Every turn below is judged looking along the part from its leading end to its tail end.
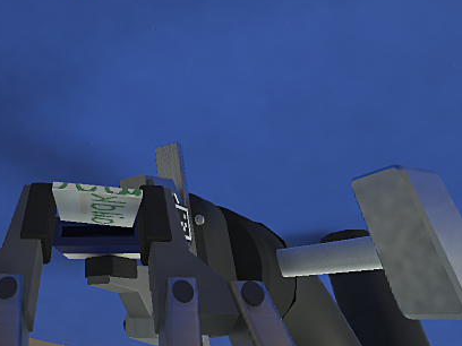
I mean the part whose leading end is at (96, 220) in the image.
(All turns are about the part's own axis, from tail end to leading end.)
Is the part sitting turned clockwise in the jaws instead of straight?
no
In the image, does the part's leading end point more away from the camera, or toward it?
away
